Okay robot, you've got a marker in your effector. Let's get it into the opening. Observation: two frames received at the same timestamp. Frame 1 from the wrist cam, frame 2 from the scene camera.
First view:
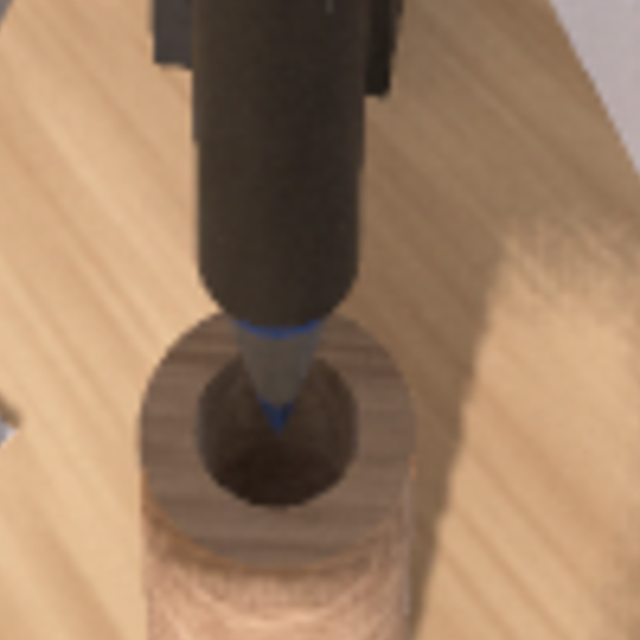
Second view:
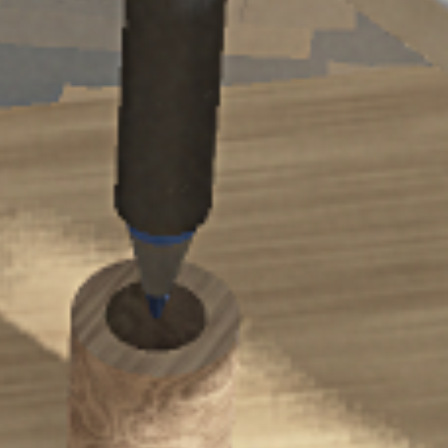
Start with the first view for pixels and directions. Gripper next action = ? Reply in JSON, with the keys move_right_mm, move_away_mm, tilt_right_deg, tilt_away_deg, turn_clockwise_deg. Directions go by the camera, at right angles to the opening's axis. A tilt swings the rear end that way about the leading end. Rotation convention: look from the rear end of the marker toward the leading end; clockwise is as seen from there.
{"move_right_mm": 0.0, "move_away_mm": 0.0, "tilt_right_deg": 0, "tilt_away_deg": 0, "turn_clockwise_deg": 0}
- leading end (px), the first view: (277, 423)
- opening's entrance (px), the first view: (276, 424)
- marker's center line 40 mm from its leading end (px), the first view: (278, 133)
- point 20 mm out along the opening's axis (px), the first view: (276, 285)
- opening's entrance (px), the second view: (155, 315)
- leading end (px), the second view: (155, 314)
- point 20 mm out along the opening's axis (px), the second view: (160, 224)
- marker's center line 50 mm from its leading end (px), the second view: (170, 77)
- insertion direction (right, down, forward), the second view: [-0.01, 0.74, 0.67]
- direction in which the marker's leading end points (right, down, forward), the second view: [-0.02, 0.74, 0.67]
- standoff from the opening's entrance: 0.0002 m
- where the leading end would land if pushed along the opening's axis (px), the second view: (155, 315)
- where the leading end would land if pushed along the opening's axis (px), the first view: (277, 424)
